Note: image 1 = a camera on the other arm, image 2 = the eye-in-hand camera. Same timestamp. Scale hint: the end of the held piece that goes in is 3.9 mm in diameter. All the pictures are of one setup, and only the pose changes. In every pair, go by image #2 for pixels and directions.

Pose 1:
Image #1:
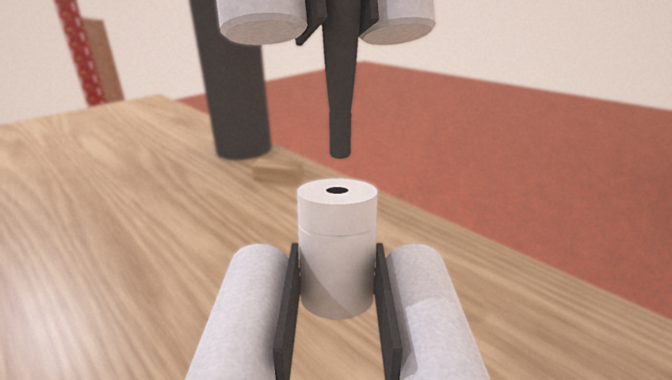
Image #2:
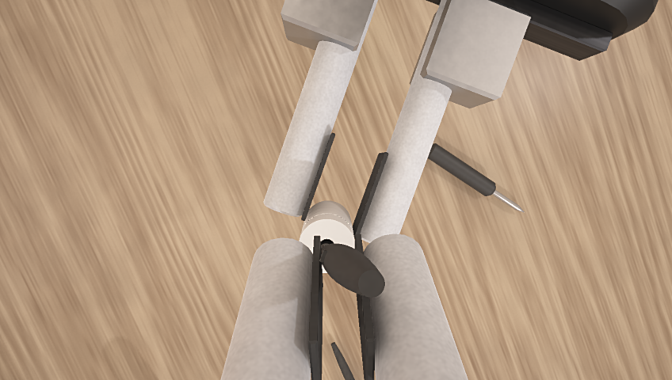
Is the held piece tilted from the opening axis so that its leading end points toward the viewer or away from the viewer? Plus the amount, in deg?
Away, 16°
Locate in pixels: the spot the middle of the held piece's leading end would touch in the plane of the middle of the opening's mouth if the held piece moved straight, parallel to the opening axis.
[326, 242]
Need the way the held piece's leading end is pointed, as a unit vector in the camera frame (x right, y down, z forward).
[-0.11, 0.08, 0.99]

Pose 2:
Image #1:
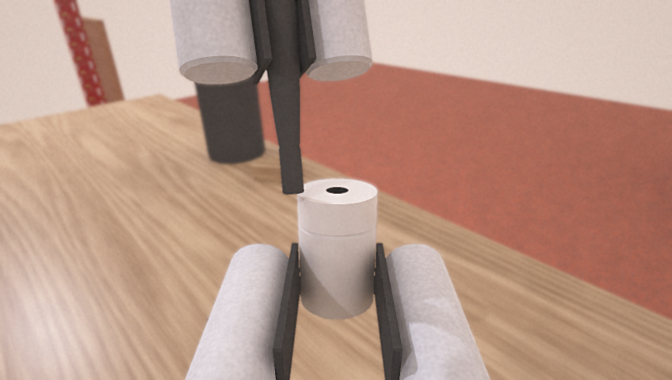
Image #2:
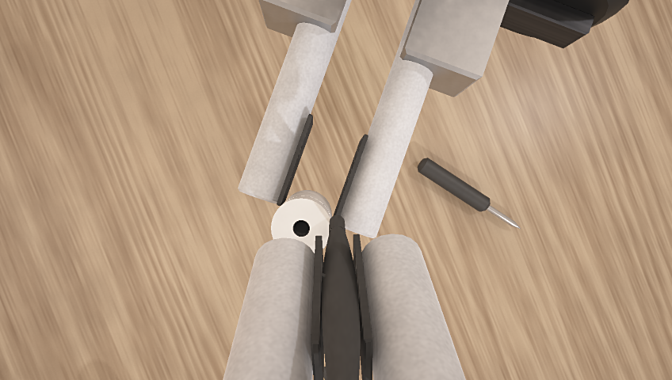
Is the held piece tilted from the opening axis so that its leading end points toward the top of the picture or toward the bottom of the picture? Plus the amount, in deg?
Up, 10°
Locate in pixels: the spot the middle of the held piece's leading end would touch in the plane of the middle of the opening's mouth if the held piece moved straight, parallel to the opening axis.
[336, 221]
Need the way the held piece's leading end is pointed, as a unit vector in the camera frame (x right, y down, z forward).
[-0.01, -0.28, 0.96]
